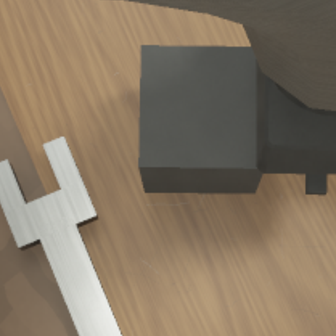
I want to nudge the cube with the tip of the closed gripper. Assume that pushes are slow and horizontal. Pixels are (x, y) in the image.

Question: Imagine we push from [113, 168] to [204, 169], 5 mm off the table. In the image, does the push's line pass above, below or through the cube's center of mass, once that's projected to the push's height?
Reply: Below it

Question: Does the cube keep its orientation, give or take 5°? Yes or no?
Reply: No
